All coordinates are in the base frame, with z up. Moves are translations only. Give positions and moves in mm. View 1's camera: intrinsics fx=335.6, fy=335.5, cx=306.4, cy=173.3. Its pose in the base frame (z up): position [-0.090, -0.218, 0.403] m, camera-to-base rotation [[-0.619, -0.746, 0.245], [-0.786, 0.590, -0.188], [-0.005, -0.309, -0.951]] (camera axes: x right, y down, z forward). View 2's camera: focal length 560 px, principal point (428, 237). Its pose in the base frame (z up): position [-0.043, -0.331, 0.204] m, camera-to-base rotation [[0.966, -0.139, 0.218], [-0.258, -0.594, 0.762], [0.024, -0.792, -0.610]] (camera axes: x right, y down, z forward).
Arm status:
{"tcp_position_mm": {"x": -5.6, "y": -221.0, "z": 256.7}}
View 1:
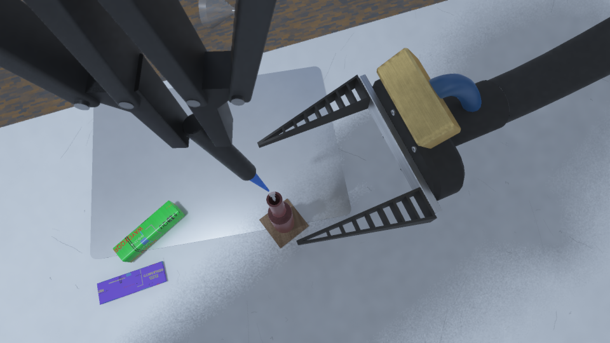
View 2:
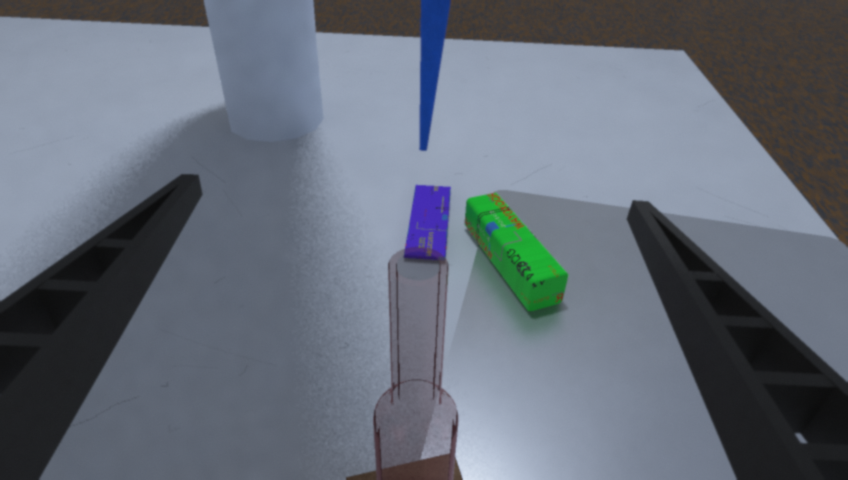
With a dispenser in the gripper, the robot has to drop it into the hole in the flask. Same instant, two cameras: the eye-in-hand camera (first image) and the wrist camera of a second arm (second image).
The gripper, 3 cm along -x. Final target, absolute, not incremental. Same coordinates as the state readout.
{"x": -35.6, "y": -221.0, "z": 256.7}
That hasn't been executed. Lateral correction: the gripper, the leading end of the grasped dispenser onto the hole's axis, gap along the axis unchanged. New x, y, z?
{"x": -6.6, "y": -222.4, "z": 256.7}
